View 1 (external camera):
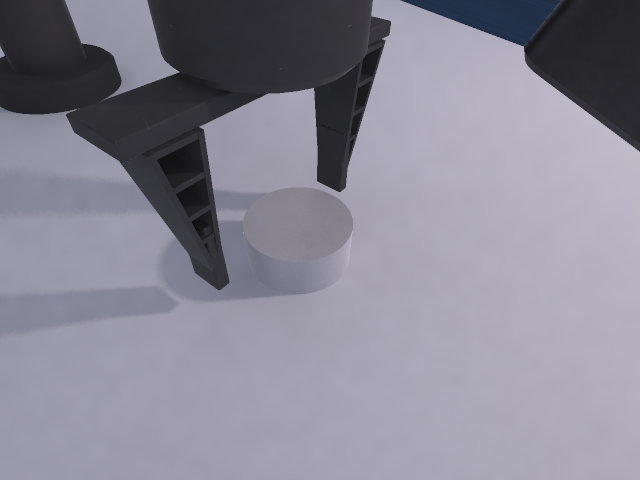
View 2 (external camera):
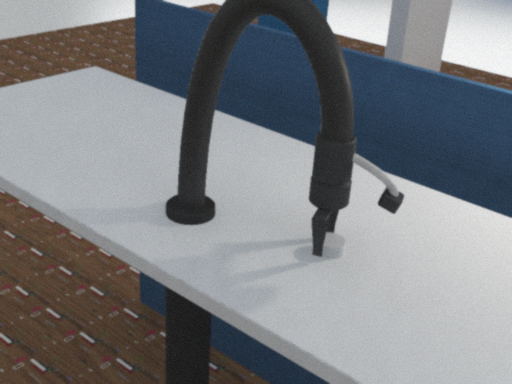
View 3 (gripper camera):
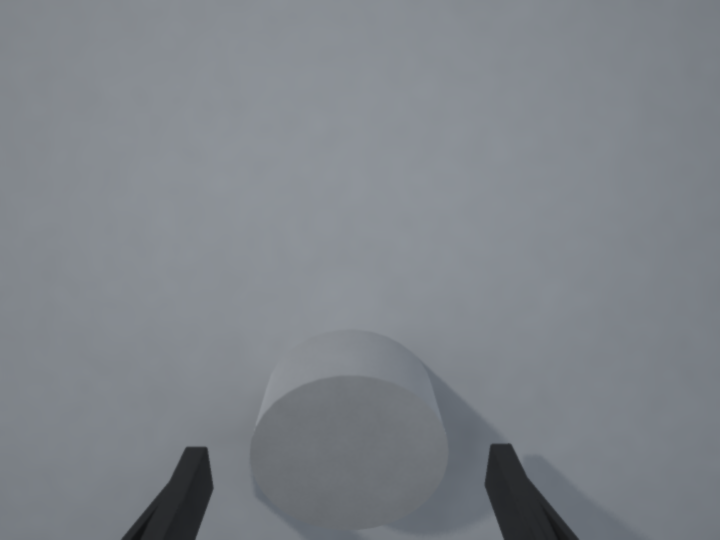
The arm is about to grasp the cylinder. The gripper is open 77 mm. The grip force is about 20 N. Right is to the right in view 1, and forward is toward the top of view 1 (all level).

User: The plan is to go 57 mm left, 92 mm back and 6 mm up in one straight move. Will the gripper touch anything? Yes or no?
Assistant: Yes
